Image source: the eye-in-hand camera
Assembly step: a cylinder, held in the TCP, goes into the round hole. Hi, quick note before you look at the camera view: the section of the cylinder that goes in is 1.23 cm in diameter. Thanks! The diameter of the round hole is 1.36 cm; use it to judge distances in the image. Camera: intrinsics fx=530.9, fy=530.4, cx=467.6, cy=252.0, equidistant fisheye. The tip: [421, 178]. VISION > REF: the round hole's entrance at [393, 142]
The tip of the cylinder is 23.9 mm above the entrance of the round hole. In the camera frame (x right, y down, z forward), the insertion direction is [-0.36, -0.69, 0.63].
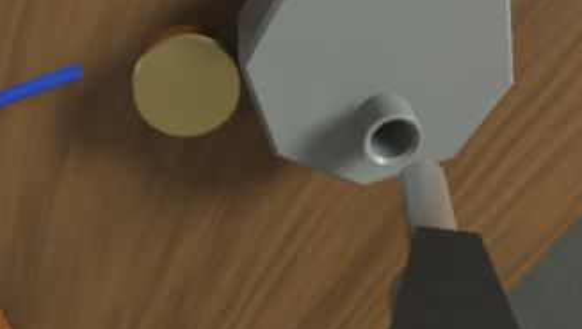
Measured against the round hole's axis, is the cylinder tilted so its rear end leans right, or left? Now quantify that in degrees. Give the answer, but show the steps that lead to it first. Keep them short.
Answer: Tip at [421, 178]
10 mm back along its center line: [425, 202]
If it were straight, that would be at [433, 202]
The difference has a component of 7.1 px left
At about 3.99 px/mm, that's 7.1 / 3.99 = 1.8 mm
Its rear end leans asin(1.8 / 10) = 10° that way, so its tip points right
Answer: Left, 10 deg
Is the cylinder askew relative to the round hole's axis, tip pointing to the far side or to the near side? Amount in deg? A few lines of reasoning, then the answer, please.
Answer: If it were straight, the cylinder would be seen about 42° from end-on
It's seen about 37° from end-on
Its rear end leans 42 - 37 = 5° to the near side, so its tip points to the far side
Answer: Far side, 5 deg
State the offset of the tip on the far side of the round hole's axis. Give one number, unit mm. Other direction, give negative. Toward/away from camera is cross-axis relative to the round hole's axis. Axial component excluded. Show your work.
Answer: Tip at [421, 178], round hole at [393, 142]
Gap along the axis ≈ 23.9 mm
Pushed straight in, it lands at [398, 131]
Its miss has a component of 7.6 px to the near side
Scale that way ≈ 2.67 px/mm
Offset = 7.6 / 2.67 = 2.8 mm
Answer: -2.8
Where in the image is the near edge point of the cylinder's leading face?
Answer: [413, 161]
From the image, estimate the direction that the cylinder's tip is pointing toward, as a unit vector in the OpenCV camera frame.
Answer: [-0.17, -0.70, 0.70]
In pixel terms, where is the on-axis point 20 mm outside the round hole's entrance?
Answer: [412, 181]
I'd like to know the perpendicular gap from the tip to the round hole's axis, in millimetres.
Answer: 3.9 mm
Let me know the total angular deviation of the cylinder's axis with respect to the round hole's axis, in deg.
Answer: 12 deg
